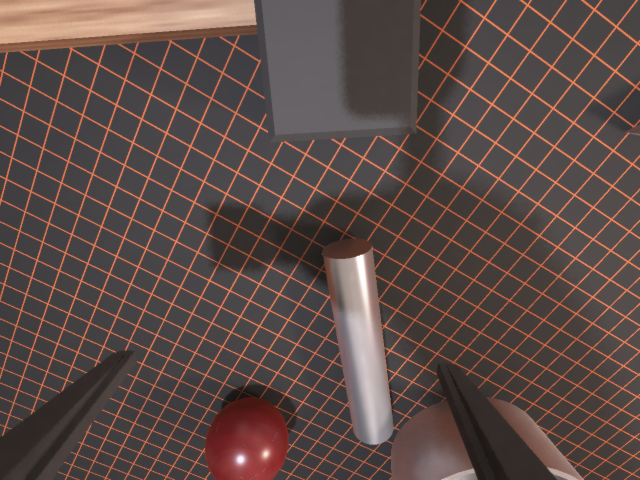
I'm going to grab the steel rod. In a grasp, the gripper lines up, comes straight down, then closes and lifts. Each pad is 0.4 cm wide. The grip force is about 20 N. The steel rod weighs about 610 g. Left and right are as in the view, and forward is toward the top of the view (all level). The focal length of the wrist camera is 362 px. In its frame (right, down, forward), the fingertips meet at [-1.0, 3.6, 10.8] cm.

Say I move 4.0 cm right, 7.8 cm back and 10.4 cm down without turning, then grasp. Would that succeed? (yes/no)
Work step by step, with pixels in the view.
Open fingertips: [299, 348] and [440, 353]
Their height above the table: 0.6 cm
Way in: clear.
The fingers overlap it by 2.2 cm from their tips.
Width at the pads: 2.8 cm
Once gripped, the pads press on it about 10° from head-on.
Weight: about 610 g
Center of mass: [361, 346], 0.9 cm horizontally from the middle of where it's gripped
The pads can hold that.
Answer: yes

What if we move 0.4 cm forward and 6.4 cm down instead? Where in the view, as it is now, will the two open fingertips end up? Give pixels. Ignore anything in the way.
[203, 256] and [399, 264]

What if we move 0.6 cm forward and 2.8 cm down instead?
[172, 292] and [417, 301]

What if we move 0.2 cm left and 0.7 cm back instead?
[135, 372] and [428, 384]

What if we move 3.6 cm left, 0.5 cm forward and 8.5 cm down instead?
[147, 238] and [321, 244]

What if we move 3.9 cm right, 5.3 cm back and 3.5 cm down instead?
[285, 400] and [489, 409]

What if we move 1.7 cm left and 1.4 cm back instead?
[91, 391] and [375, 402]

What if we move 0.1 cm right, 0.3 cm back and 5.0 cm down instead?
[198, 284] and [406, 292]

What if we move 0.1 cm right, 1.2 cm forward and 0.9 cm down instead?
[145, 303] and [434, 314]
